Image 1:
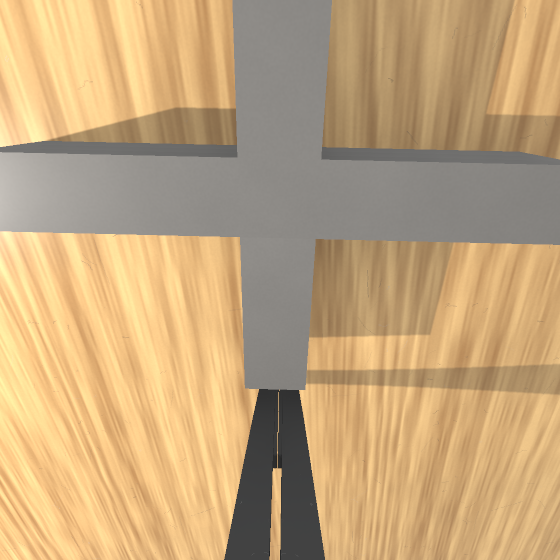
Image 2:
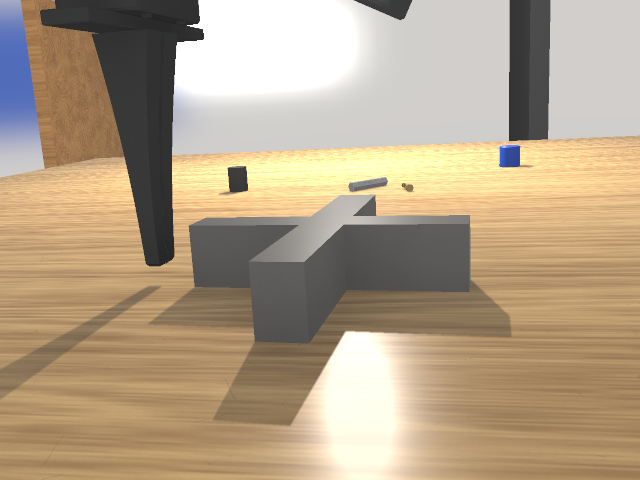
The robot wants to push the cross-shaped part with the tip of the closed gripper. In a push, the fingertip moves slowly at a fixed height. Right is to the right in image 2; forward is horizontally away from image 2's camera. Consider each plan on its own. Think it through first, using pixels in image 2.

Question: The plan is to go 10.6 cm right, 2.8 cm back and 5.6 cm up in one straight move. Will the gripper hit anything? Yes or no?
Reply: Path of the gripper's tip: (160, 262) to (368, 144)
Height above the table: 1.0 cm to 6.5 cm
After 2.1 cm, a finger hits the cross-shaped part at (196, 222).
Answer: Yes

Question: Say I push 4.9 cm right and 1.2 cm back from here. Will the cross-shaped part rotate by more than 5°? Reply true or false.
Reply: Center of mass: (328, 252)
Path: (160, 262) to (254, 263)
Looking along the push, its line passes 0.1 cm right of the center of mass.
That leaves almost no lever to turn it.
Answer: false

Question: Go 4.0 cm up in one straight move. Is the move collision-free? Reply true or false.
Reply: Path of the gripper's tip: (160, 262) to (152, 185)
Height above the table: 1.0 cm to 4.9 cm
Nothing is in the way.
Answer: true

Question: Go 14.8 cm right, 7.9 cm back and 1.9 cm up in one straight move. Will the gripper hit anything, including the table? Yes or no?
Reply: Path of the gripper's tip: (160, 262) to (491, 246)
Height above the table: 1.0 cm to 2.8 cm
After 1.9 cm, a finger hits the cross-shaped part at (192, 224).
Answer: Yes

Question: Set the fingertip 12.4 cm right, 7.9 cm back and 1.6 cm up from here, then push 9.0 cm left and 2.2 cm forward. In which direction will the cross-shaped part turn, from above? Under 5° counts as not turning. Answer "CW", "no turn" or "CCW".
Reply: Center of mass: (328, 252)
Path: (428, 256) to (205, 255)
Looking along the push, its line passes 4.8 cm left of the center of mass.
Pushing on the left turns it clockwise.
Answer: CW

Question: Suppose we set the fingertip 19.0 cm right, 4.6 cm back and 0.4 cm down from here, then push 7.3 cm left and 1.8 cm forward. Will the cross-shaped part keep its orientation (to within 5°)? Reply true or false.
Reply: Center of mass: (328, 252)
Path: (568, 273) to (396, 271)
The line of the push goes through the center of mass.
That leaves almost no lever to turn it.
Answer: true
